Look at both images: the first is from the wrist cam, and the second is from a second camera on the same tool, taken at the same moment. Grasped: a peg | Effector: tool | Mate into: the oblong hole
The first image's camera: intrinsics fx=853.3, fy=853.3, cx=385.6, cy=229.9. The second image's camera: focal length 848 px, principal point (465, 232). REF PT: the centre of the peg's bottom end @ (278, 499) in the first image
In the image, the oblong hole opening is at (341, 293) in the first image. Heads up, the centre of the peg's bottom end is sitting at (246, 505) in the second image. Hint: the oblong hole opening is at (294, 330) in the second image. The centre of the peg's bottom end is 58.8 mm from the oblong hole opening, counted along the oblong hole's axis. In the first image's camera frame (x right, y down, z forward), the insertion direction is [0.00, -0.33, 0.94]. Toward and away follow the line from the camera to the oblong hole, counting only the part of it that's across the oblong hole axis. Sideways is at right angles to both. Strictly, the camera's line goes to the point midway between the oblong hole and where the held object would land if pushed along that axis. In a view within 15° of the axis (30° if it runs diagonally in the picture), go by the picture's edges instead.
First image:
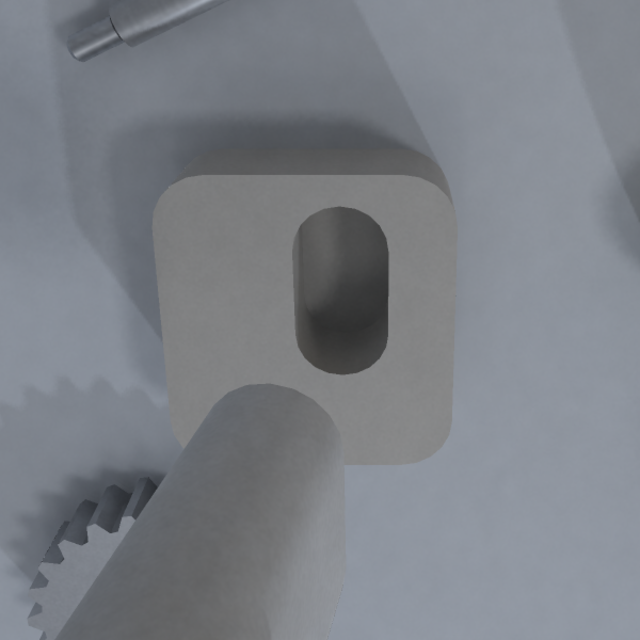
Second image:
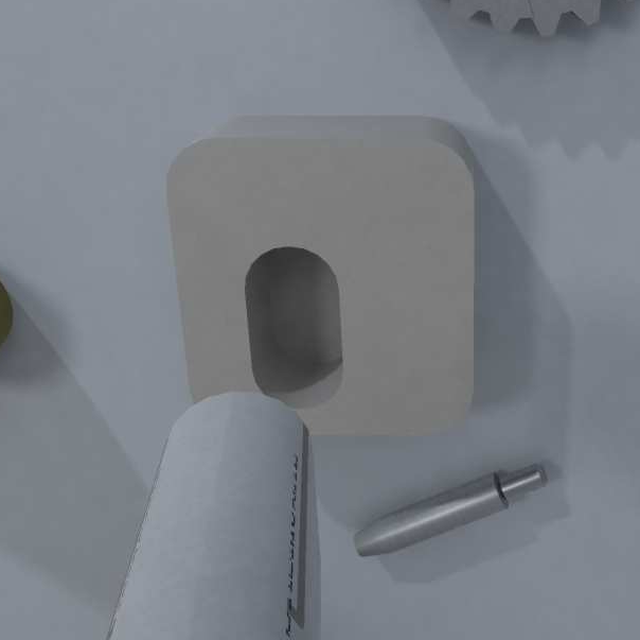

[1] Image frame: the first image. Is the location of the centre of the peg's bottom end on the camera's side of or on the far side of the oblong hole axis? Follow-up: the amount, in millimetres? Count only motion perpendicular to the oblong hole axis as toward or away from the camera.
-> Far side, 4.1 mm
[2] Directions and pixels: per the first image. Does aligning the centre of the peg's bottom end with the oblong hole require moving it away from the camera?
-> No
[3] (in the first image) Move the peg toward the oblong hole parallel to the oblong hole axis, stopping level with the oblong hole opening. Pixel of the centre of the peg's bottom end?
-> (314, 309)
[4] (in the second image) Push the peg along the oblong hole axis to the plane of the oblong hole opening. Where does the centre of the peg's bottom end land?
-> (320, 315)
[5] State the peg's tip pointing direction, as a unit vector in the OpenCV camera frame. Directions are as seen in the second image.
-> [-0.16, -0.32, 0.93]
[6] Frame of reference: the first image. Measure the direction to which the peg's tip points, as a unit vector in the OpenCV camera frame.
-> [0.16, -0.32, 0.93]
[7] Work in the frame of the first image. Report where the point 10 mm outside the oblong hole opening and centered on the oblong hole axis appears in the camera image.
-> (338, 315)
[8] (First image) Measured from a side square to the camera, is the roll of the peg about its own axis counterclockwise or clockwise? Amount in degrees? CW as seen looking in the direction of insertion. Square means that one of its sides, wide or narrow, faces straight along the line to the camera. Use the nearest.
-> Counterclockwise, 23°
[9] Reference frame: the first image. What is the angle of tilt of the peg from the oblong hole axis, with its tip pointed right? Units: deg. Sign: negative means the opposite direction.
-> +9
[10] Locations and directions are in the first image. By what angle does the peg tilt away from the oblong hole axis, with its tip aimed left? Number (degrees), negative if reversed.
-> -9
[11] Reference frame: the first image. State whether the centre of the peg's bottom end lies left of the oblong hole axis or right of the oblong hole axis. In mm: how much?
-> Left, 4.5 mm
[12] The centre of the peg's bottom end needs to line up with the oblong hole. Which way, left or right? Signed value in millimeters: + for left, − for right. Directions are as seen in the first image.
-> -4.5
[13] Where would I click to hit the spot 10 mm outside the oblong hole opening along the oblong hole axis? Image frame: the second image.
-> (284, 354)
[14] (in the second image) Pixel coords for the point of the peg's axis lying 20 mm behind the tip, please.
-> (231, 622)
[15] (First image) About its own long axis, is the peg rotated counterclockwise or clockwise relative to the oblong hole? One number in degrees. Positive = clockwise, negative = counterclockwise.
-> 0
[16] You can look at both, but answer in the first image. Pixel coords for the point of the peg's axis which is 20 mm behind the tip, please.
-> (226, 615)
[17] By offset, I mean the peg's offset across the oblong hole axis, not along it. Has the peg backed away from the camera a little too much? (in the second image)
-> No
